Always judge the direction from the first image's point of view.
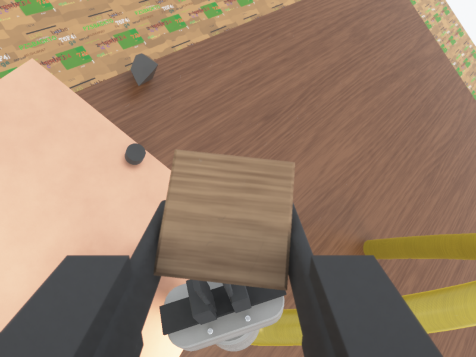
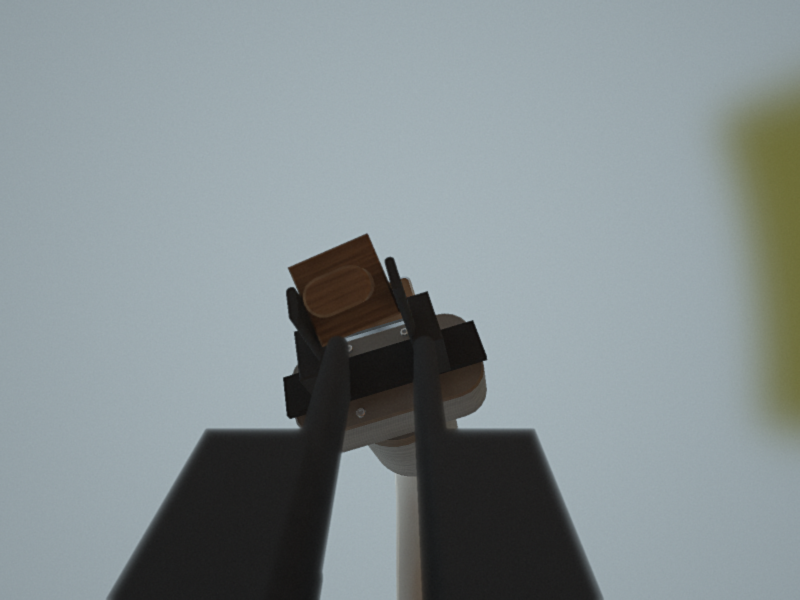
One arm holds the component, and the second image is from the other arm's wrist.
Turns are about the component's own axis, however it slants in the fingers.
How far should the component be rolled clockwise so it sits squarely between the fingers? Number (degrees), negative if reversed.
-6
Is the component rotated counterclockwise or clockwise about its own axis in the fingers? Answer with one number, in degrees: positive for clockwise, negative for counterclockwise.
6
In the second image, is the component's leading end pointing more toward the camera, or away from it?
Toward
